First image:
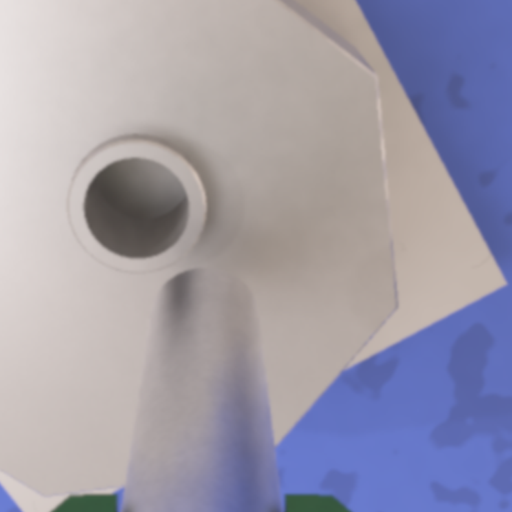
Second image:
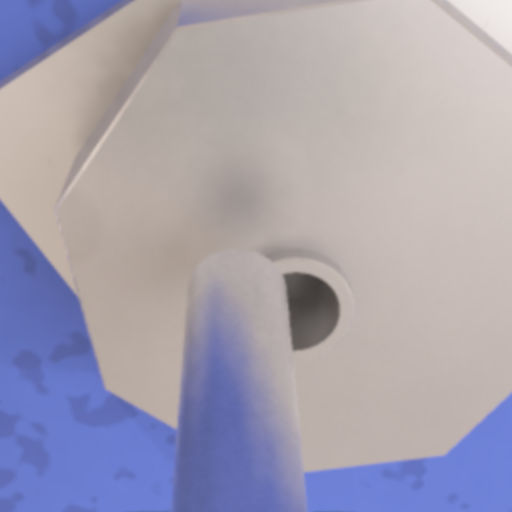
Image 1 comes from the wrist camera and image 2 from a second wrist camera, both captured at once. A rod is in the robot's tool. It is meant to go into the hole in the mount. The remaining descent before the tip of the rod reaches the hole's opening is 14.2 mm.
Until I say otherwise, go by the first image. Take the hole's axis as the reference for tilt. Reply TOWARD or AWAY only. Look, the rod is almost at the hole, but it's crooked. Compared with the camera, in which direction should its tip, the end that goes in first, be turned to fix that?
TOWARD
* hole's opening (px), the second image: (295, 312)

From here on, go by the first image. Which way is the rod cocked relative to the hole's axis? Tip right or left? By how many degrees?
right, 1 degree
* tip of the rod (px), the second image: (236, 292)
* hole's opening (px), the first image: (136, 209)
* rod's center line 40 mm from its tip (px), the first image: (202, 456)
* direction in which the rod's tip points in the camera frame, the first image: [0.01, -0.35, 0.94]

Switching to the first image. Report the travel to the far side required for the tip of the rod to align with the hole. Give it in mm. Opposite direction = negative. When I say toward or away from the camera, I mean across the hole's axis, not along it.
-10.6

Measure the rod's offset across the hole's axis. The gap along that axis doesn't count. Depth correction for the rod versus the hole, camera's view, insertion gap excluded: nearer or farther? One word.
nearer
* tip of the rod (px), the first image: (204, 319)
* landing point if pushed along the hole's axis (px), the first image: (204, 282)
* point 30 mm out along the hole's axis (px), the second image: (305, 413)
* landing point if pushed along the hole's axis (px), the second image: (236, 252)
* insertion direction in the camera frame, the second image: [0.00, -0.53, 0.85]
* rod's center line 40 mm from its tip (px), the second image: (238, 465)
